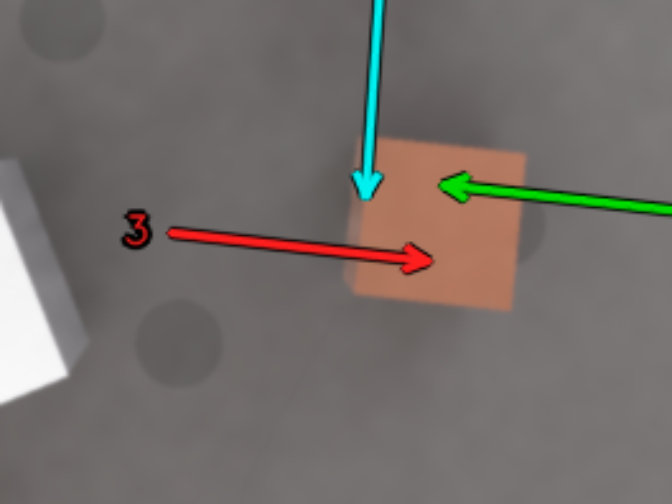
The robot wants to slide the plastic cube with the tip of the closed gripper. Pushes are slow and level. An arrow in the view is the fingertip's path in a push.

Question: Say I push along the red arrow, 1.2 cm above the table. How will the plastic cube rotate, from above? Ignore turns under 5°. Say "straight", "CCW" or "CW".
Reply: CCW

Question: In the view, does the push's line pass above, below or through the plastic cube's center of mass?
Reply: Below it

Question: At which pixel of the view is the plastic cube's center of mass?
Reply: (430, 218)

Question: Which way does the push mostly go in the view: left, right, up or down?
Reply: right

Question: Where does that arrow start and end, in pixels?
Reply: From (171, 232) to (427, 260)
